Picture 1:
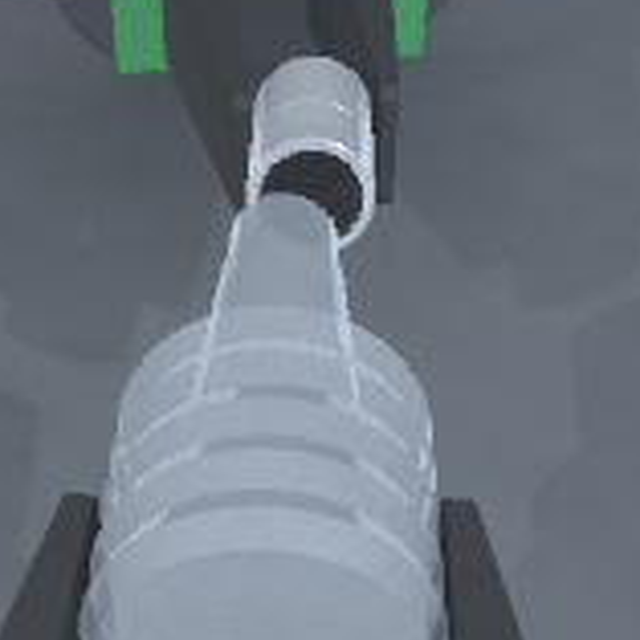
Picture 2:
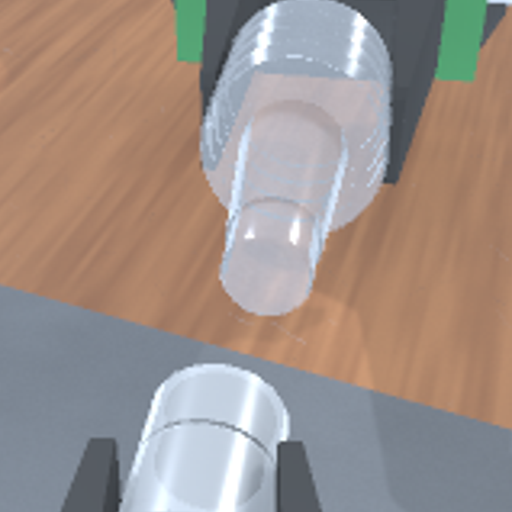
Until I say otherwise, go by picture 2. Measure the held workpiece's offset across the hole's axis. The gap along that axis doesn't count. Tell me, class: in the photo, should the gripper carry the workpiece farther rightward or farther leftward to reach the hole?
It should carry it farther leftward.

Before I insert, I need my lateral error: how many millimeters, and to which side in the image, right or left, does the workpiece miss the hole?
1.6 mm, right

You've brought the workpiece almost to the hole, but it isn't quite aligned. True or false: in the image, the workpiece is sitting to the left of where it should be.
False

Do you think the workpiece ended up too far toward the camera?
Yes

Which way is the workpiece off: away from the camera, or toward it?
toward

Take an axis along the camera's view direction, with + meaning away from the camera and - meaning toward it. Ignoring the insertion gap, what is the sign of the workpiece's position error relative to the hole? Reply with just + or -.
-
